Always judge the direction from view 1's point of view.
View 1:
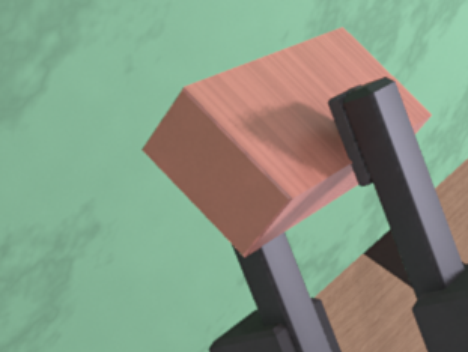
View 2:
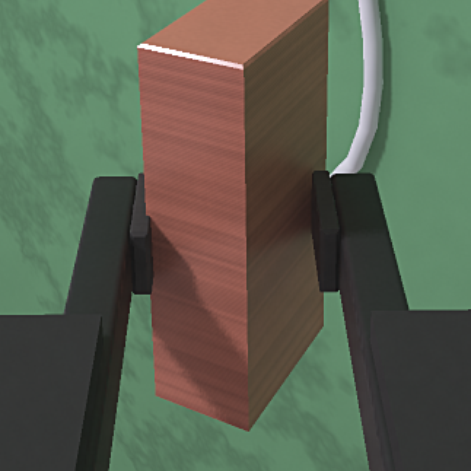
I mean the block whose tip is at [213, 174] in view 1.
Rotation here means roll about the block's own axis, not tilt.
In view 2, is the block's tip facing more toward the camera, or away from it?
away

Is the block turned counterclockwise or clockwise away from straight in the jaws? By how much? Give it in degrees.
counterclockwise, 28.7°

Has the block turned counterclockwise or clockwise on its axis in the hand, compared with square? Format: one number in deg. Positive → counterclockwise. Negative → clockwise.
28.7
